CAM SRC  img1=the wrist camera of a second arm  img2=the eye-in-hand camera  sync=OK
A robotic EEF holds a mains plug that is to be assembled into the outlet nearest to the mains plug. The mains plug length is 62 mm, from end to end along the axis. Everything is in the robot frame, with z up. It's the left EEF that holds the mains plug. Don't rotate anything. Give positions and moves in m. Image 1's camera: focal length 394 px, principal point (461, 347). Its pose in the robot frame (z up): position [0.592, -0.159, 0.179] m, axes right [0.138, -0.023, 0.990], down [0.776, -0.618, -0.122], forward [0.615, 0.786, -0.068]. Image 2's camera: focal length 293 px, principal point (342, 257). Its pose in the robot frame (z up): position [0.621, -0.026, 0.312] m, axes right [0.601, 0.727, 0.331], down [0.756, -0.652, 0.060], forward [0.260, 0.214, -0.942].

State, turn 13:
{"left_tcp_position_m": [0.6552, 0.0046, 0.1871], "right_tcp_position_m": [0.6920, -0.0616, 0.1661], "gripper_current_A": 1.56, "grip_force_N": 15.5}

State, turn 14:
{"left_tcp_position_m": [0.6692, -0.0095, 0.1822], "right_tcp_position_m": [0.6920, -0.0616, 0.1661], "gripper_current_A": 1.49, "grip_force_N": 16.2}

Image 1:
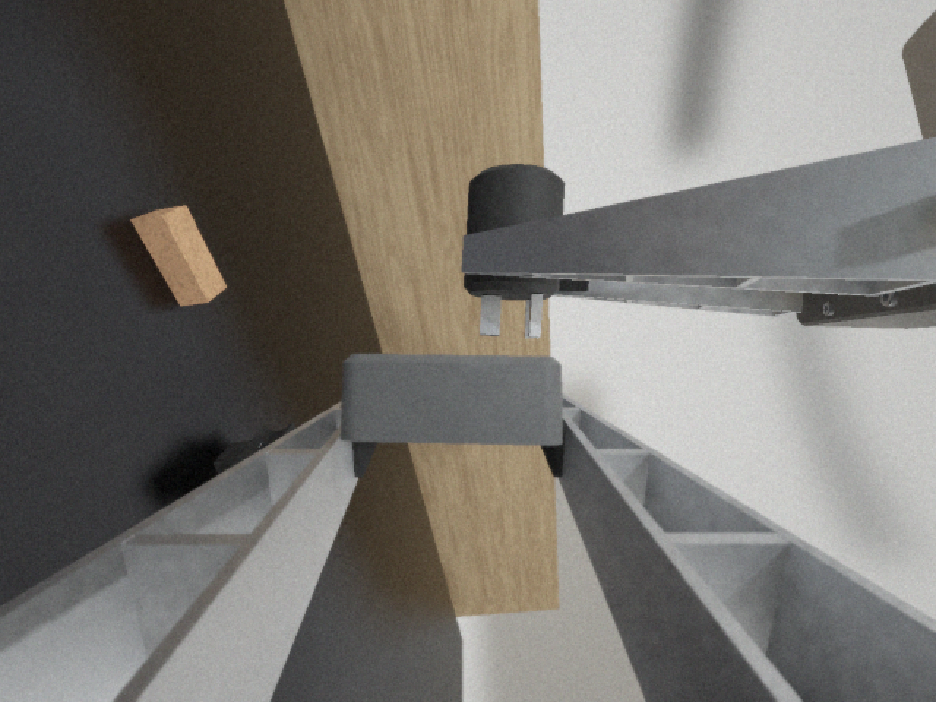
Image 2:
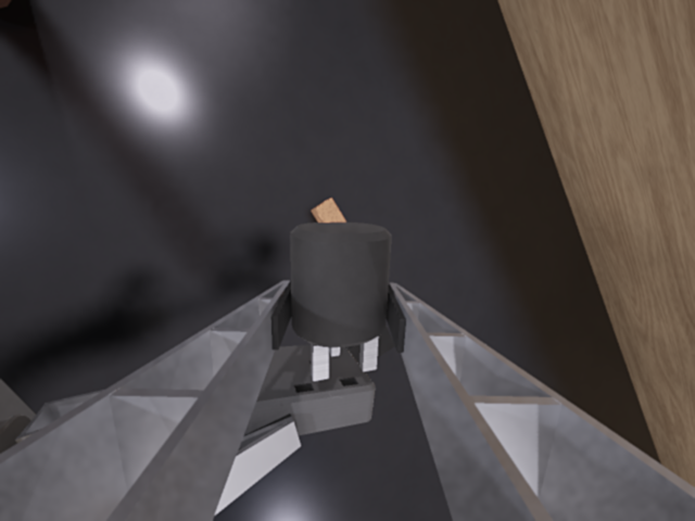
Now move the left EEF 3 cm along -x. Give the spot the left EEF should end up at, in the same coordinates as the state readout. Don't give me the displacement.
[0.6392, -0.0095, 0.1822]

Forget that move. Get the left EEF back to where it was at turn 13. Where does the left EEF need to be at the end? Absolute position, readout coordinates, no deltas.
[0.6552, 0.0046, 0.1871]

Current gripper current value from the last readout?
1.49 A
